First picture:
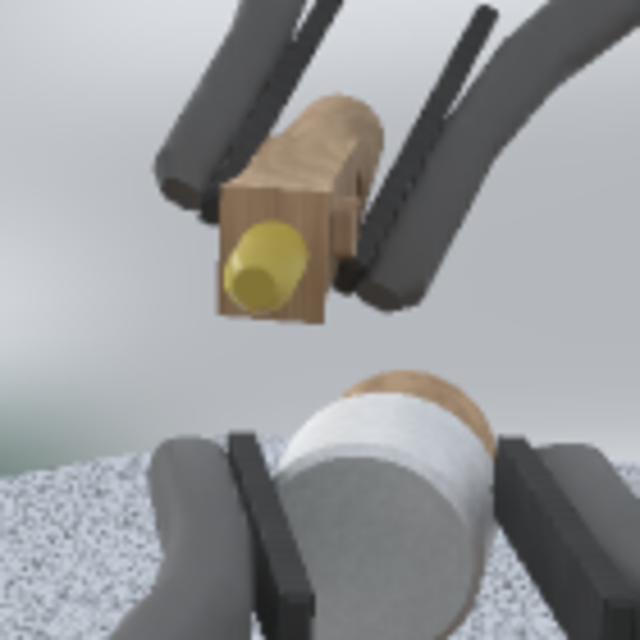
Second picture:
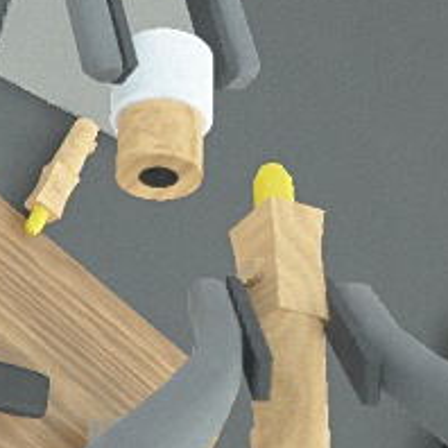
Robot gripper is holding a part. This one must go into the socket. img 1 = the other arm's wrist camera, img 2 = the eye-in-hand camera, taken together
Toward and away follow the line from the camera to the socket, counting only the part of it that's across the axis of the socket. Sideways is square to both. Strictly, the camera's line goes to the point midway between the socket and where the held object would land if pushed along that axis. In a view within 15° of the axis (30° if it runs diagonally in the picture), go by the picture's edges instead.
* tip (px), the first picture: [254, 287]
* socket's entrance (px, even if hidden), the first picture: [407, 452]
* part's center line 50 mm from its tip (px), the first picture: [337, 140]
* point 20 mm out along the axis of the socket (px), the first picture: [438, 381]
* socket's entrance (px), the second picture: [158, 177]
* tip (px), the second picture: [271, 169]
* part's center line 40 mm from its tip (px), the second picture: [290, 413]
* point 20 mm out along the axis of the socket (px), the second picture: [154, 289]
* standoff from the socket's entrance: 0.9 mm
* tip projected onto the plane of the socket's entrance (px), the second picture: [271, 164]
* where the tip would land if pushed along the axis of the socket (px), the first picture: [252, 290]
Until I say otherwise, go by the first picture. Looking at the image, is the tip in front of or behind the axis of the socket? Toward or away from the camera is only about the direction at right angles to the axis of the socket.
in front
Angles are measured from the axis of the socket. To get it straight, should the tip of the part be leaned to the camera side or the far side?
Lean it 2° to the camera side.
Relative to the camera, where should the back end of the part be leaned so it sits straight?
Away from the camera
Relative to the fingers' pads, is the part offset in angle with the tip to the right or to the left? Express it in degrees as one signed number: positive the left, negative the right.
0
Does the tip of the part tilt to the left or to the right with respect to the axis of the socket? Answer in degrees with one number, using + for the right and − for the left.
2
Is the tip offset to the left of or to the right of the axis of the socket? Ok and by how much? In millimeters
left, 16.9 mm
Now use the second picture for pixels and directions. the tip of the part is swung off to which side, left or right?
left
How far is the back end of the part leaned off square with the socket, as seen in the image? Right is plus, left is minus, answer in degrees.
3°
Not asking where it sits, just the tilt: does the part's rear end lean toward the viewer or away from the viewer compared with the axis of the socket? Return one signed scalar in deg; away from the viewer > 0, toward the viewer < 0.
-1
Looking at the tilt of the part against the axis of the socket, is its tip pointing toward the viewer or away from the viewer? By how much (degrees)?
away, 1°
